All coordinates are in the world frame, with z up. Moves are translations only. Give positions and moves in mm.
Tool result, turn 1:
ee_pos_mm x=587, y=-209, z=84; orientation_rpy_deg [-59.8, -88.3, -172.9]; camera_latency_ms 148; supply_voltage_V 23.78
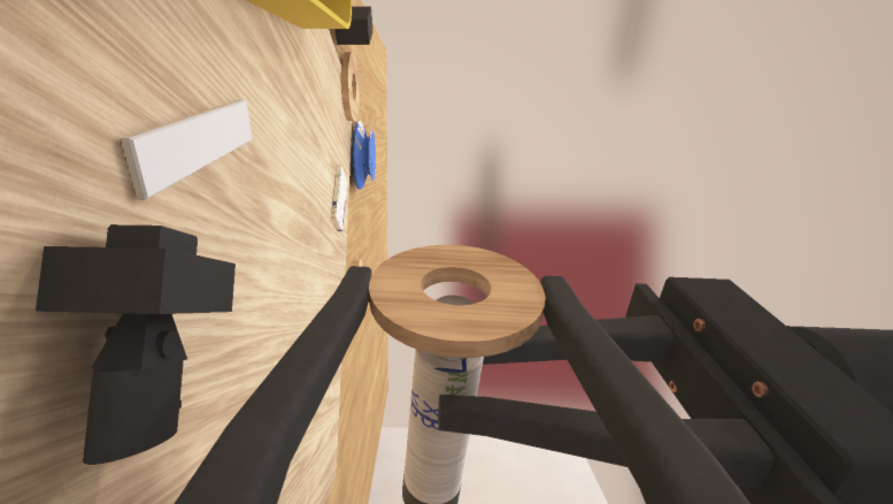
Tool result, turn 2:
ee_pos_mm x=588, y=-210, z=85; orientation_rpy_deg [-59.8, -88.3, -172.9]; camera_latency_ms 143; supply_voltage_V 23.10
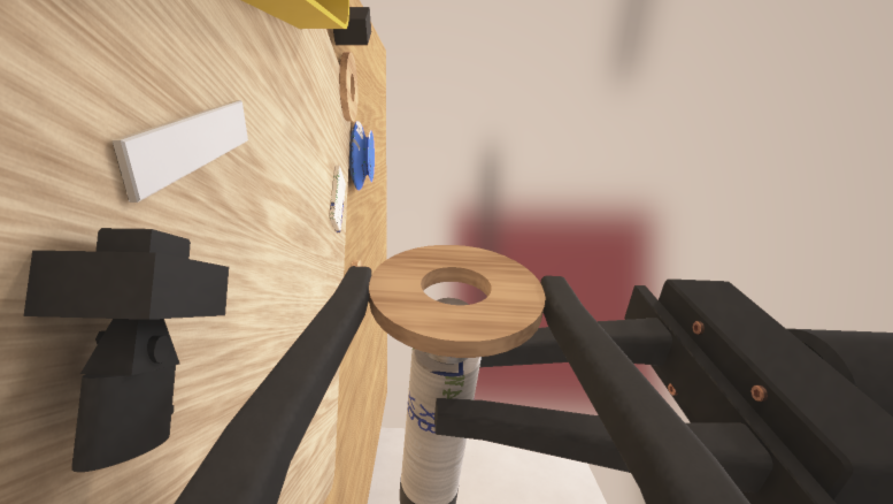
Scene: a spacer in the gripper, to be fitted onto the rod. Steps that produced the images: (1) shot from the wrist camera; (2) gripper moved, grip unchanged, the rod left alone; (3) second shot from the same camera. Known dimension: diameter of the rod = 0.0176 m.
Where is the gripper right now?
x=588, y=-210, z=85
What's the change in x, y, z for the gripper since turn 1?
x=1, y=-1, z=1
